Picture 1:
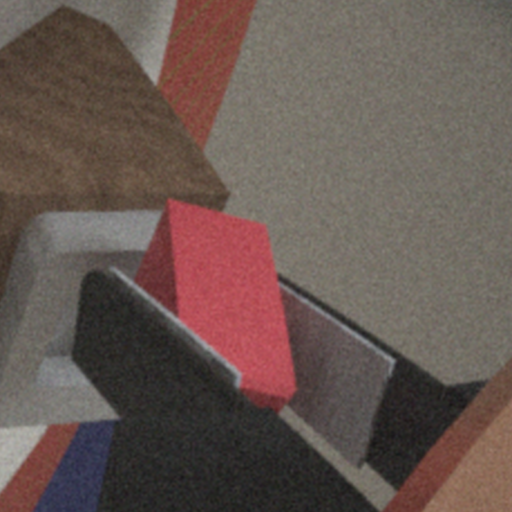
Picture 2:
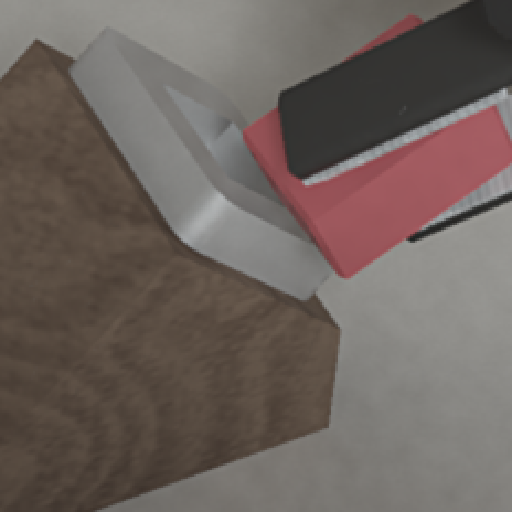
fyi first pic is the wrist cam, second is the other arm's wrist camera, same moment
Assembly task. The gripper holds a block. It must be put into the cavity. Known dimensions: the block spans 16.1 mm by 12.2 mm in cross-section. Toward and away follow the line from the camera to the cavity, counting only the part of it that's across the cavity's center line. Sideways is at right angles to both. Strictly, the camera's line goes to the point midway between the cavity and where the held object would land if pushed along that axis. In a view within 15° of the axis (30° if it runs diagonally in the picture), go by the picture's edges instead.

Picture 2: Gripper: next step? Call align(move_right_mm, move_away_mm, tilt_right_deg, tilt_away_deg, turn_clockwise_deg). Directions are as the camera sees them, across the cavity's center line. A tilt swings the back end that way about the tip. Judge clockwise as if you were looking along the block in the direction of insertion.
align(-9.6, 15.6, -12, -16, 0)
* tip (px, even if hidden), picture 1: (192,260)
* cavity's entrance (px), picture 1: (99,340)
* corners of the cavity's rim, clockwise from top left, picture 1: (68,293), (169,289), (124,381), (32,388)
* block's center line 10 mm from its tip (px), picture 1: (199,324)
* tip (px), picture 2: (290,207)
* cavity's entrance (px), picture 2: (231,148)
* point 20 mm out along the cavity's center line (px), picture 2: (342,27)
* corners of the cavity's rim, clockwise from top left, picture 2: (161,82), (233,121), (302,216), (229,178)
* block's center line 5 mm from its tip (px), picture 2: (326,182)
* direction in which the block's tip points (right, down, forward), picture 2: [-0.82, 0.56, -0.07]
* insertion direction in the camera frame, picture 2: [-0.65, 0.73, 0.19]
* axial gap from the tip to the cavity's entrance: 3.4 mm
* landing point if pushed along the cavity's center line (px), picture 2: (270,229)
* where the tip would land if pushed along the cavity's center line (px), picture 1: (181,240)
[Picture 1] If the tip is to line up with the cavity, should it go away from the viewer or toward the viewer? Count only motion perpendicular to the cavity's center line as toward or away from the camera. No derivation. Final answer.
away
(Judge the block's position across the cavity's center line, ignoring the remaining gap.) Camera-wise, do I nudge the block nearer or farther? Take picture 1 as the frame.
farther
